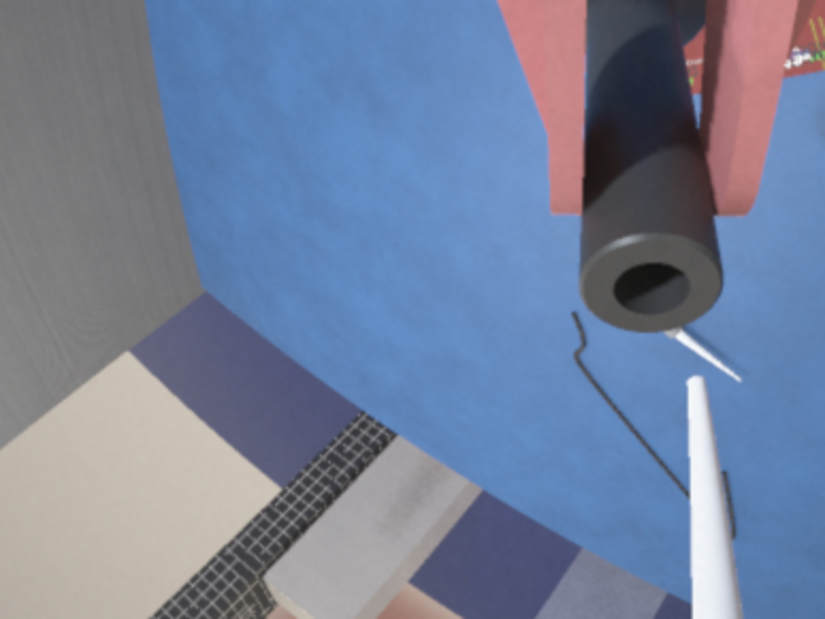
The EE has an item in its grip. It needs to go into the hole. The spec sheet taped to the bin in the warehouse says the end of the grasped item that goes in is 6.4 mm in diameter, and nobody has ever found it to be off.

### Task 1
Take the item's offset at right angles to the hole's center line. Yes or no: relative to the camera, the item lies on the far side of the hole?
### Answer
No
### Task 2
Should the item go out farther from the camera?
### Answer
Yes
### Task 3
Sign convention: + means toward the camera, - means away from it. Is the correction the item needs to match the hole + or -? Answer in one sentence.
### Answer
The correction is -.
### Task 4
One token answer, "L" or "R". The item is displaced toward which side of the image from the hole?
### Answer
R
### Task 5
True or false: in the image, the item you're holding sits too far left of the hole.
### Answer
False
